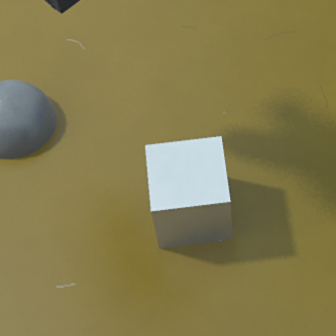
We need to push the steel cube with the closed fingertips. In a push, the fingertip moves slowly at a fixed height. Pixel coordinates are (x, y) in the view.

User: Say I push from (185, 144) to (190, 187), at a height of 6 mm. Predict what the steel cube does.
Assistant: It slides along with almost no turn.
